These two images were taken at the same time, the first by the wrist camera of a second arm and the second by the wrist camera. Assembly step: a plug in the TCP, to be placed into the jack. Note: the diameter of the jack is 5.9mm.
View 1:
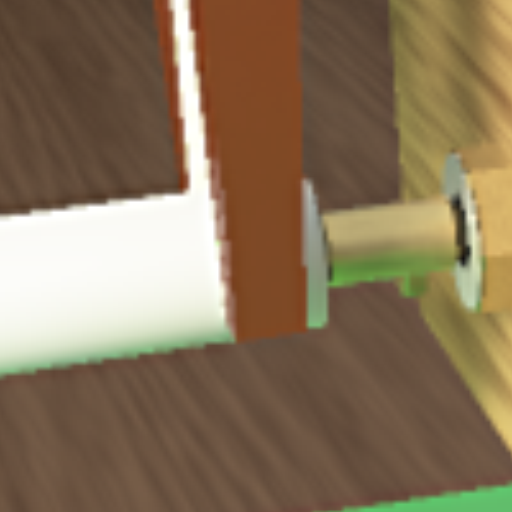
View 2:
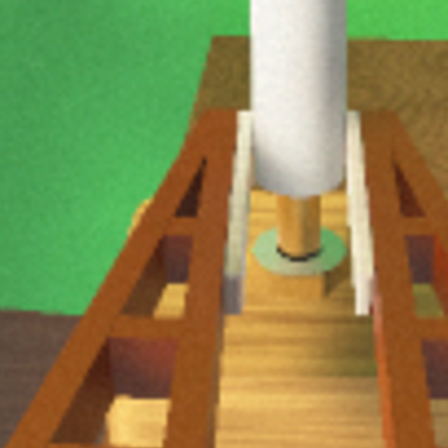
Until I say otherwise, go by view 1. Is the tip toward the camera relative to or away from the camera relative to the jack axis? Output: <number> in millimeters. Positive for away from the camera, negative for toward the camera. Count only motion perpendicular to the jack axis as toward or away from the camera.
0.0

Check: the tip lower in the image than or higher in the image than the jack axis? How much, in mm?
Higher, 0.1 mm
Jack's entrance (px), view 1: (461, 231)
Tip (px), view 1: (459, 230)
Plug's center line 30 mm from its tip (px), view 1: (49, 289)
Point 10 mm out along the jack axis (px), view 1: (328, 250)
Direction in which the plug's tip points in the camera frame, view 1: [0.94, -0.11, 0.33]
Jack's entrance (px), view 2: (299, 248)
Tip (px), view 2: (299, 248)
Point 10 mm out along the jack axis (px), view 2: (299, 181)
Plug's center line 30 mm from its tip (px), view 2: (299, 29)
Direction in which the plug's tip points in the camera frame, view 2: [0.00, 0.93, 0.37]
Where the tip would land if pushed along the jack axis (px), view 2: (299, 249)
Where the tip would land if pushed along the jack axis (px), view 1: (461, 230)
